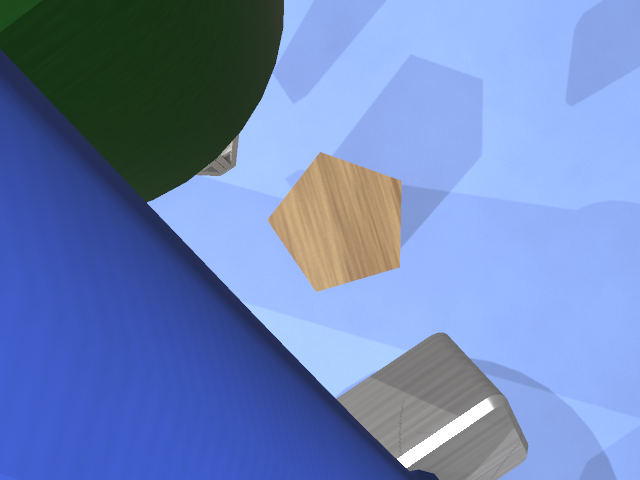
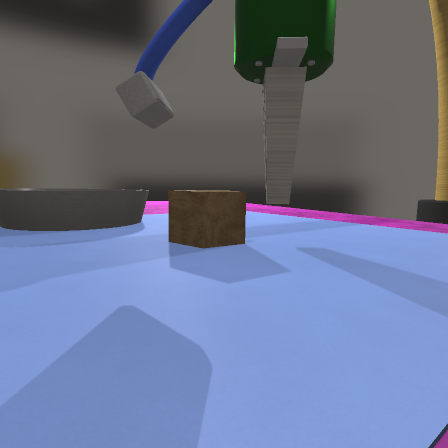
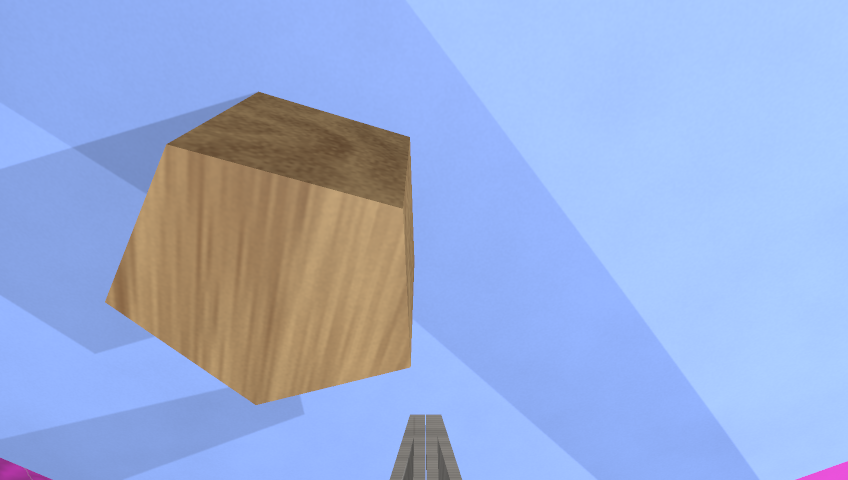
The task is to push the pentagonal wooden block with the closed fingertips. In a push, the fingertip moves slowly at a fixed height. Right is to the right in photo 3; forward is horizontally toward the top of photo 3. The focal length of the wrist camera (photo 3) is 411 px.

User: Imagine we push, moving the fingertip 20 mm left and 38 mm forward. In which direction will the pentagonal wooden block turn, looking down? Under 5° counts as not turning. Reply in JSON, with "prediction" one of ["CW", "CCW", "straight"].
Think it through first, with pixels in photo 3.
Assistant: The push goes from (425, 436) to (328, 319).
In photo 3, it goes mostly up.
The center of mass is at (299, 244). Projected to the push's height, it's at (287, 267).
The push's line passes through the center of mass.
Pushing up, through the center of mass, slides it with almost no turn.
Answer: {"prediction": "straight"}
